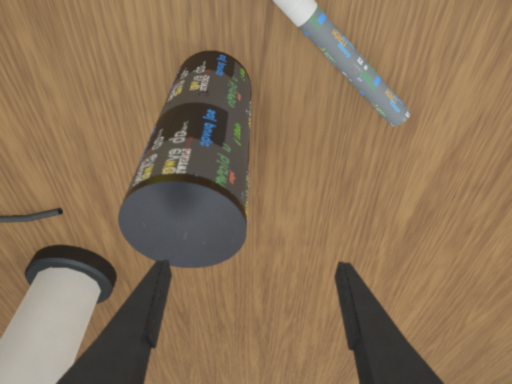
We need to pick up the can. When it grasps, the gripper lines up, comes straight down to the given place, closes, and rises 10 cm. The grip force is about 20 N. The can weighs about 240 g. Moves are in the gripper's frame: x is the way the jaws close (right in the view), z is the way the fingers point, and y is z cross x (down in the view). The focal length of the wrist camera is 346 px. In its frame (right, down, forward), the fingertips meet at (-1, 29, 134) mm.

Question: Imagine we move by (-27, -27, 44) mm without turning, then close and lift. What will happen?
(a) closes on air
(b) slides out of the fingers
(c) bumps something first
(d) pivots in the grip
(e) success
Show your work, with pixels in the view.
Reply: Open fingertips: (116, 143) and (265, 145)
Their height above the table: 107 mm
Way in: clear.
The fingers overlap it by 27 mm from their tips.
They meet a corner or a slope.
That's too steep for friction to hold.
Answer: b

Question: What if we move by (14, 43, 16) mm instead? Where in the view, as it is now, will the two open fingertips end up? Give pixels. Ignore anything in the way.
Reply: (217, 292) and (344, 293)

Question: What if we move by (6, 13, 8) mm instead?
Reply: (193, 268) and (342, 270)

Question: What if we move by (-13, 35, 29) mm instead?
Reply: (166, 259) and (289, 261)

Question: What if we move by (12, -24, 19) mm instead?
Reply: (201, 188) and (368, 190)
